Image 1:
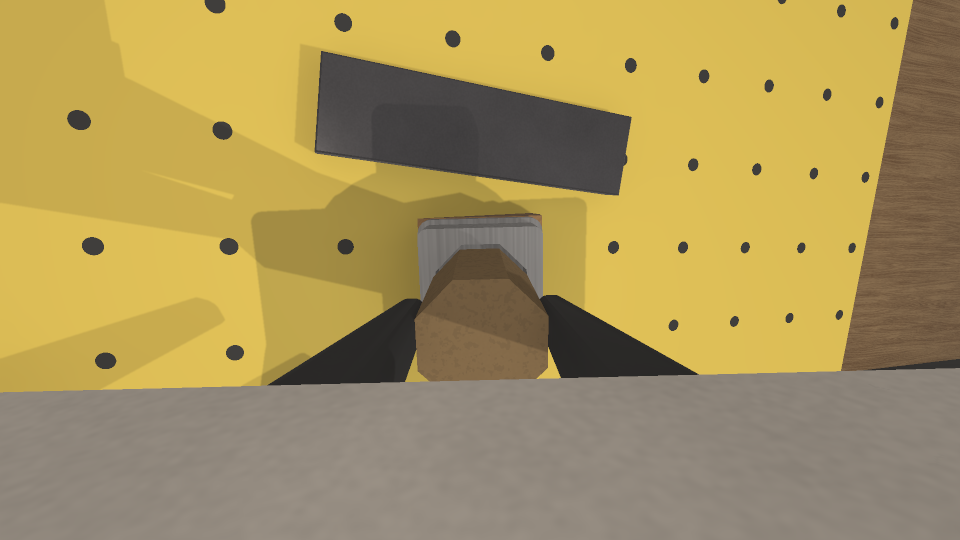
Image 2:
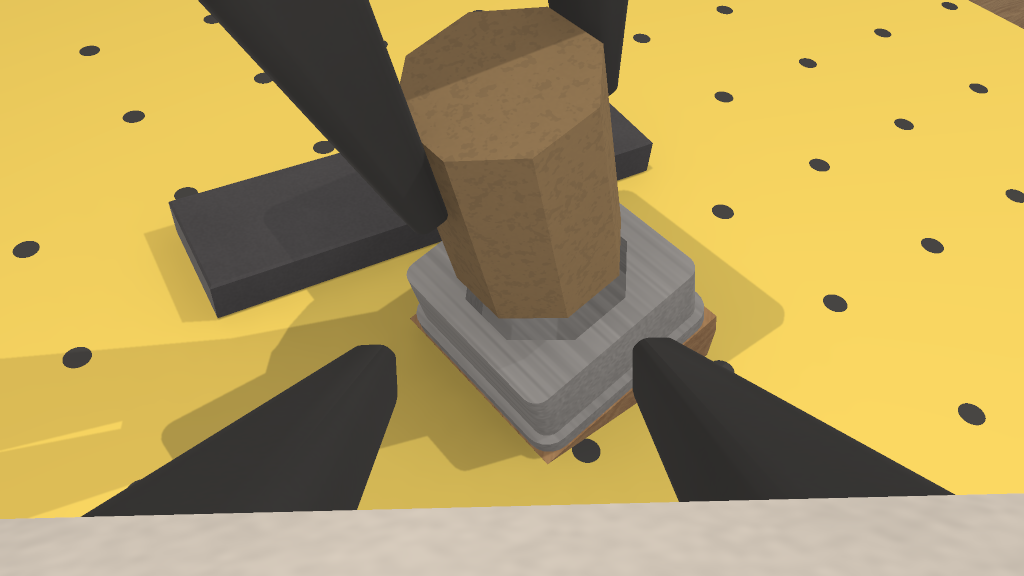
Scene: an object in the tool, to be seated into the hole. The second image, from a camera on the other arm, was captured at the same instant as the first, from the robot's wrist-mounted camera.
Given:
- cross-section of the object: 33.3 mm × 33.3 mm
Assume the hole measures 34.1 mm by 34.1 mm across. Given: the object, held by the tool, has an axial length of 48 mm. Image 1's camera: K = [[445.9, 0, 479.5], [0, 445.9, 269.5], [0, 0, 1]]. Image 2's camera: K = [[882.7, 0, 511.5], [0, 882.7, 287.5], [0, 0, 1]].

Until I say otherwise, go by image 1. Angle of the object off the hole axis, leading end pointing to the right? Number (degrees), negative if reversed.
0
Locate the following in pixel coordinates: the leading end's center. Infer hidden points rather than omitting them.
(480, 294)
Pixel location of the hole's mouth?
(481, 289)
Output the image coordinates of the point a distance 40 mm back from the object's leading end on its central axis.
(481, 333)
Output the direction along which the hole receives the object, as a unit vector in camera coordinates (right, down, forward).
[0.00, -0.20, 0.98]
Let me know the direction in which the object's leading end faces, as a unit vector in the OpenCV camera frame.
[-0.01, -0.20, 0.98]
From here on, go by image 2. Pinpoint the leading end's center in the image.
(539, 248)
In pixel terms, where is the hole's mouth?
(546, 270)
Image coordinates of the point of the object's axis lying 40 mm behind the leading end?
(506, 114)
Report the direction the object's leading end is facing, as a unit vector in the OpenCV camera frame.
[0.16, 0.53, 0.83]
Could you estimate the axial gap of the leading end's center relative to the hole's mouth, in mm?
9 mm
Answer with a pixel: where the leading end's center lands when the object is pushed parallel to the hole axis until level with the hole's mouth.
(544, 271)
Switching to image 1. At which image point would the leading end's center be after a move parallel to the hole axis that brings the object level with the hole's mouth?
(480, 289)
